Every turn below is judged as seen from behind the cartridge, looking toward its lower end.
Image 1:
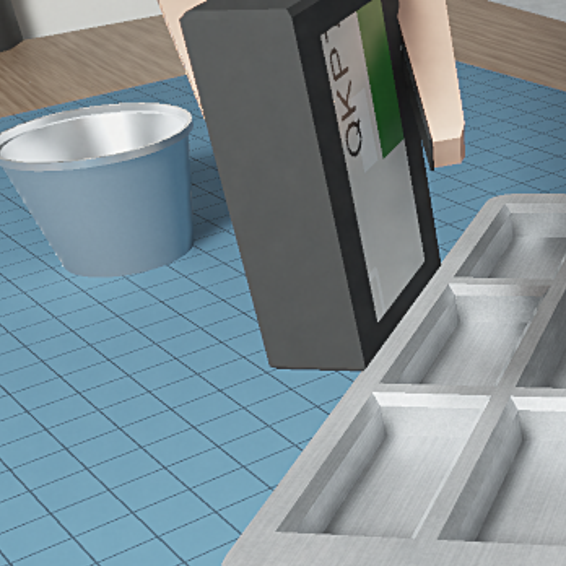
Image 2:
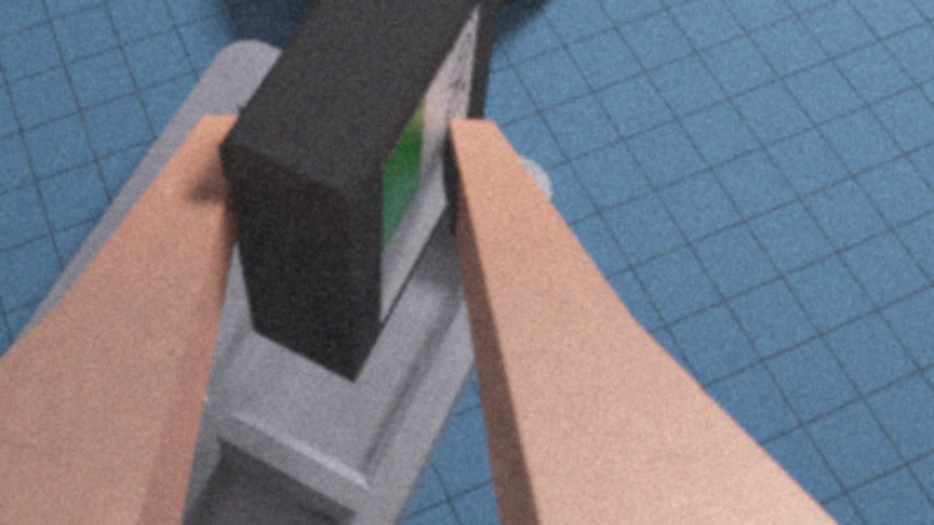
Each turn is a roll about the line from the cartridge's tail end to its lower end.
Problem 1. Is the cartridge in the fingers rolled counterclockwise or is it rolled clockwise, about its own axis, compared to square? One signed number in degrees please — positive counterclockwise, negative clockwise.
-27
